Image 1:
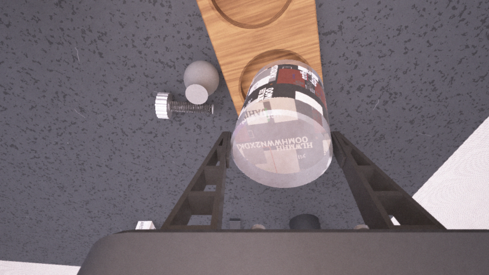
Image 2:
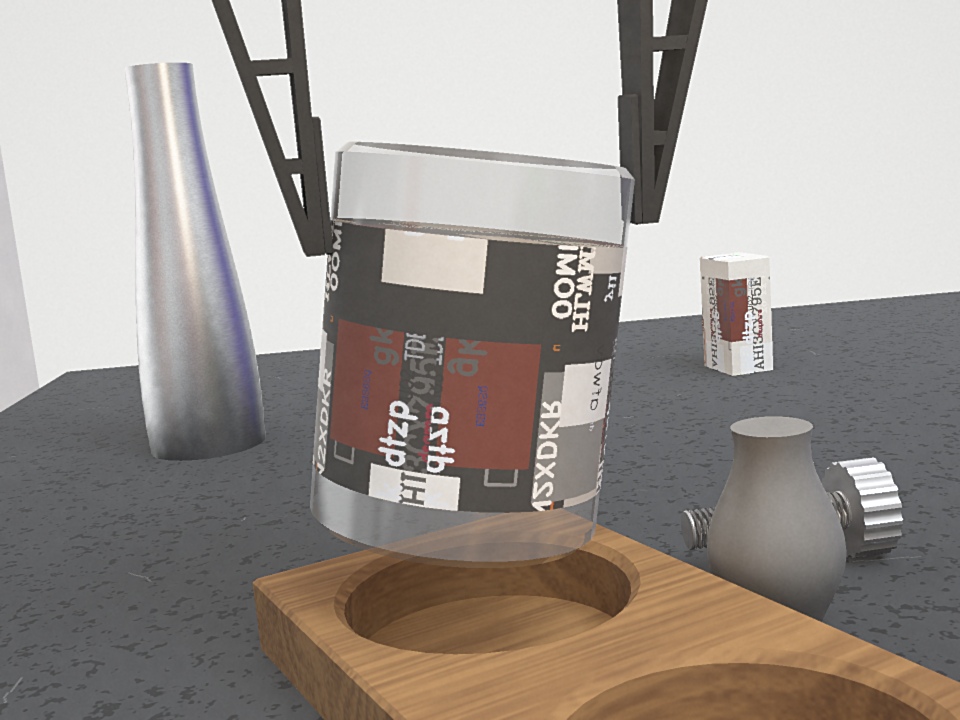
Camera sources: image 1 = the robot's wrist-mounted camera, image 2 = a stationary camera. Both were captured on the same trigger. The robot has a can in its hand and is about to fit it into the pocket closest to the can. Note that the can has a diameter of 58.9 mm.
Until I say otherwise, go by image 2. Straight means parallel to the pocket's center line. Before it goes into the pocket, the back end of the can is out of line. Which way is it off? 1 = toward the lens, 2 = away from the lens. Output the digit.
2
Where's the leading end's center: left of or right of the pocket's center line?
Left
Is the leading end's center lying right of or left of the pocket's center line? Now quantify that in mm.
Left, 5.9 mm
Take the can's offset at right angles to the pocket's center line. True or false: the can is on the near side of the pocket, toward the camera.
True
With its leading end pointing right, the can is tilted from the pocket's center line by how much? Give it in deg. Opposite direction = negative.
-10
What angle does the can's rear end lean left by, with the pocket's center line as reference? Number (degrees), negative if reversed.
-10
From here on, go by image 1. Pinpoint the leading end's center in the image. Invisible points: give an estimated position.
[285, 94]
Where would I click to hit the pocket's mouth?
[276, 87]
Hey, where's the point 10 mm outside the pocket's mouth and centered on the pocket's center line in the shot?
[277, 92]
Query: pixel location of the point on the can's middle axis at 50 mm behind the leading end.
[281, 130]
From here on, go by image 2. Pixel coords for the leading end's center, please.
[452, 521]
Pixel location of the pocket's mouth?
[486, 584]
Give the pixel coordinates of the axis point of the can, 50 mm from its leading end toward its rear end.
[474, 281]
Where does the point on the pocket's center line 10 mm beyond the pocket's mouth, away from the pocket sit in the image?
[482, 539]
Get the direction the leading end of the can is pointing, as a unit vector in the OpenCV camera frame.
[-0.09, 0.98, 0.15]
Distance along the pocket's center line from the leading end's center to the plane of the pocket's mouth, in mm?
15.3 mm
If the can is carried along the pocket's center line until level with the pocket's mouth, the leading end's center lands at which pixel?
[458, 591]
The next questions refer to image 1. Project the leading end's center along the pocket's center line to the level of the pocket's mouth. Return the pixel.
[283, 86]
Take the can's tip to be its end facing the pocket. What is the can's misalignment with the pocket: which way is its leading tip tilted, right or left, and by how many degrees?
Right, 10 degrees
